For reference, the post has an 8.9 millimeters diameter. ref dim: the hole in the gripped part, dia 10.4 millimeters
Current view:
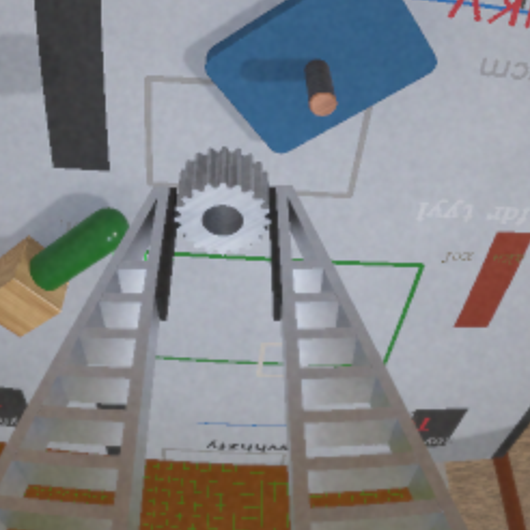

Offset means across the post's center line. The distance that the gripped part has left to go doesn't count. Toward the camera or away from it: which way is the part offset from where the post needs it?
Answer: Toward

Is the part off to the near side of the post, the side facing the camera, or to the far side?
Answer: near

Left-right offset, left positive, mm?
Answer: 29.7 mm
